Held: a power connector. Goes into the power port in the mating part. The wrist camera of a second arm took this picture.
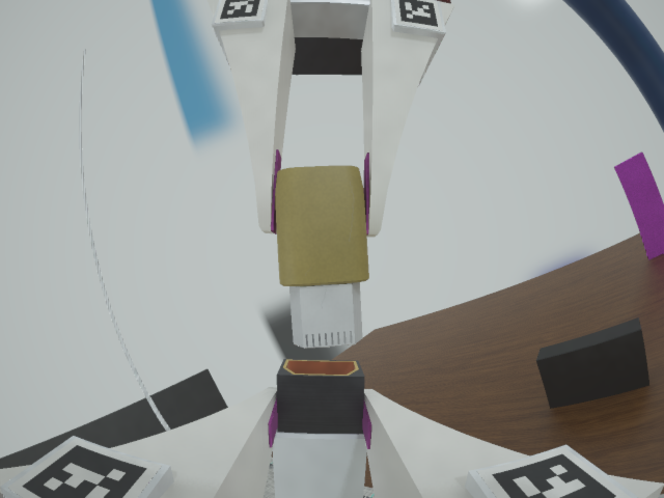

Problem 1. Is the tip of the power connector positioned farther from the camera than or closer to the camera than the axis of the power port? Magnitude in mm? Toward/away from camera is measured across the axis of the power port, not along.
1.6 mm closer

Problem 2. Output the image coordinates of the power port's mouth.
(320, 367)

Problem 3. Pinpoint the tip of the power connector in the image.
(328, 341)

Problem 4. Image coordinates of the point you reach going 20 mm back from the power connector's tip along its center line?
(323, 272)

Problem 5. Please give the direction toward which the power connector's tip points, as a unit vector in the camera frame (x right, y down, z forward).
[0.06, 1.00, -0.03]

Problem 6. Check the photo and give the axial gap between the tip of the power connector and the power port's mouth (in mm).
8.6

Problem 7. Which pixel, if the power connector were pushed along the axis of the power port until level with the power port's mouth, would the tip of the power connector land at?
(327, 369)
